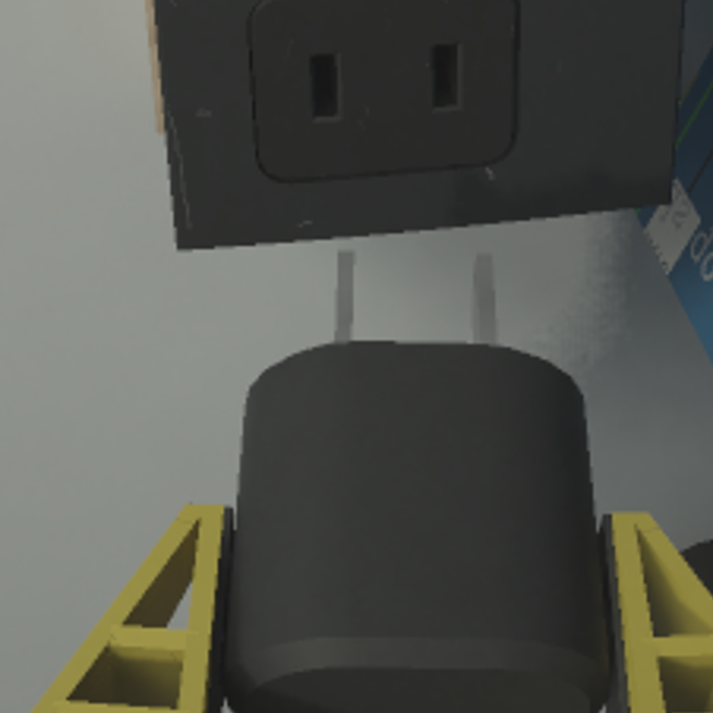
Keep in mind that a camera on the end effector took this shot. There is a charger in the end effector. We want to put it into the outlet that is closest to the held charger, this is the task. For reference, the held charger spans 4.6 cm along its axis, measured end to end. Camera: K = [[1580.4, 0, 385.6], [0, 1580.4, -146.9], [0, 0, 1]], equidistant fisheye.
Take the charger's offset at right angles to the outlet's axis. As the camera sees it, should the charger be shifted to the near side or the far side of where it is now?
the near side
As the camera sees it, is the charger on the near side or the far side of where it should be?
the far side
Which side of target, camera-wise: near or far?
Far.
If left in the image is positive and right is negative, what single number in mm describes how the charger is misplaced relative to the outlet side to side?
+2.5 mm
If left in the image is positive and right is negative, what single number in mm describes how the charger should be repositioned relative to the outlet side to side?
-2.5 mm
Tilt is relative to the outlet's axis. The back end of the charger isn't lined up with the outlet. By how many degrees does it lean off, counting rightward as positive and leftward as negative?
-11.0°
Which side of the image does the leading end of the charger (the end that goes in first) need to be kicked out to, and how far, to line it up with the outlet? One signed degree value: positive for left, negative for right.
11.0°
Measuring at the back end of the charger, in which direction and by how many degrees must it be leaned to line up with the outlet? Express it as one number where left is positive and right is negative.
-11.0°
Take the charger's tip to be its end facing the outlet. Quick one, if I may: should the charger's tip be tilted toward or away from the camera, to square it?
Away
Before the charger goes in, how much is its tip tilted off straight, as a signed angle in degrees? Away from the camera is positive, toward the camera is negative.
-12.2°
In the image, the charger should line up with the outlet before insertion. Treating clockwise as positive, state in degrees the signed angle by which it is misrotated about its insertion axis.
+2.4°
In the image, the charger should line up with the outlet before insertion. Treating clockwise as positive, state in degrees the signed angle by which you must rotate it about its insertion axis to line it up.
-2.4°
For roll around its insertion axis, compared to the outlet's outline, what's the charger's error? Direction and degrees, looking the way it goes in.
Clockwise 2.4°
